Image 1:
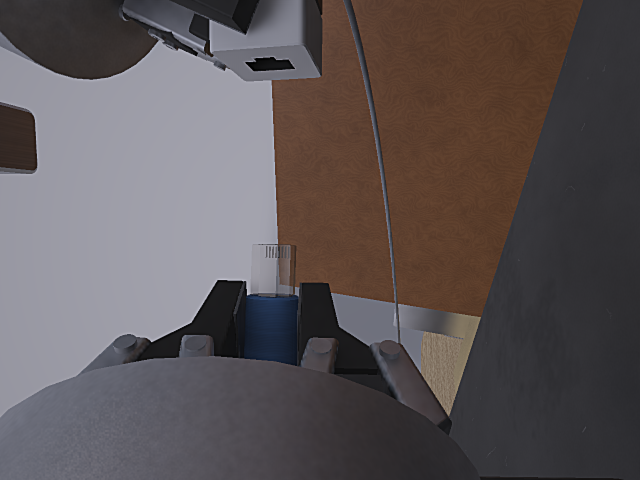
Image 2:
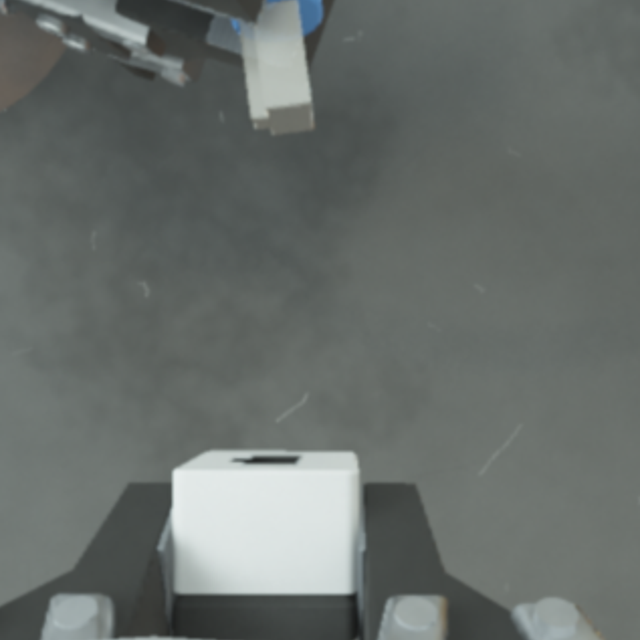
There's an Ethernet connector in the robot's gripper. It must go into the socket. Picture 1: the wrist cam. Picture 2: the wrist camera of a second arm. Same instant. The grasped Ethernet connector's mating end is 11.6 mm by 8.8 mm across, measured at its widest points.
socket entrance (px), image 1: (270, 65)
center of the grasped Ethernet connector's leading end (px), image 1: (274, 244)
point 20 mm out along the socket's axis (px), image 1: (270, 139)
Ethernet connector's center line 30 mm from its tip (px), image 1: (271, 346)
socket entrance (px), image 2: (273, 460)
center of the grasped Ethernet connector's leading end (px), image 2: (290, 120)
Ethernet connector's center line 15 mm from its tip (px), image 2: (277, 19)
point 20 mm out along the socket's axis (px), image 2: (274, 324)
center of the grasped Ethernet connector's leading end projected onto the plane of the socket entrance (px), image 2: (289, 460)
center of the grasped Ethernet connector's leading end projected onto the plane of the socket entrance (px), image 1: (273, 68)
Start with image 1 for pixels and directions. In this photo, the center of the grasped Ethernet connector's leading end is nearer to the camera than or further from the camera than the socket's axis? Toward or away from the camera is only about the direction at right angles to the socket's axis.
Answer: further
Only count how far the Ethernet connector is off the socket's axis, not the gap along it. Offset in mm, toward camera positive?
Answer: -2.1 mm
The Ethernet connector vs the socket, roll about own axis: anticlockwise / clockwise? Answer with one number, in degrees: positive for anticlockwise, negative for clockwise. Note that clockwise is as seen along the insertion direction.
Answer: 0
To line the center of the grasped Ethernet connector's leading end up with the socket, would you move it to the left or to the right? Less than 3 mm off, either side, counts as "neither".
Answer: neither
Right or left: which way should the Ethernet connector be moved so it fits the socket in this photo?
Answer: left
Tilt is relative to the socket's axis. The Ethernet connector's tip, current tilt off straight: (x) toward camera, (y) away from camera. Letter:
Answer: y
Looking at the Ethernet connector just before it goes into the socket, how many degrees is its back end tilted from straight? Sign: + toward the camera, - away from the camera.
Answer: +7°
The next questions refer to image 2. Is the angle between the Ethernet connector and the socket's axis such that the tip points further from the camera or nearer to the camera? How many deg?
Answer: nearer, 1 degree
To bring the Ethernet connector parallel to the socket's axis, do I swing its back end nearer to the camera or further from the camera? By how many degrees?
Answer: nearer, 1 degree
